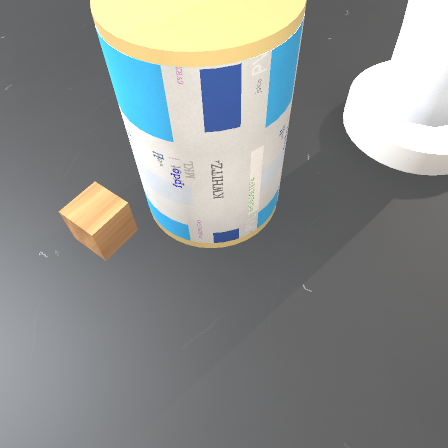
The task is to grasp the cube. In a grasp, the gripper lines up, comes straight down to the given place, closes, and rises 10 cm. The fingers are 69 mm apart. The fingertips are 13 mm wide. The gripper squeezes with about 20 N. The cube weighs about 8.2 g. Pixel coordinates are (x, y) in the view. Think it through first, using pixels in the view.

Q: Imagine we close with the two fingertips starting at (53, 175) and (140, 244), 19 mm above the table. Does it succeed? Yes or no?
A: Way in: clear.
The fingers overlap it by 5 mm from their tips.
Width at the pads: 23 mm
Once gripped, the pads press on it head-on.
Weight: about 8.2 g
Center of mass: (100, 221), 1 mm horizontally from the middle of where it's gripped
The pads can hold that.
Answer: Yes
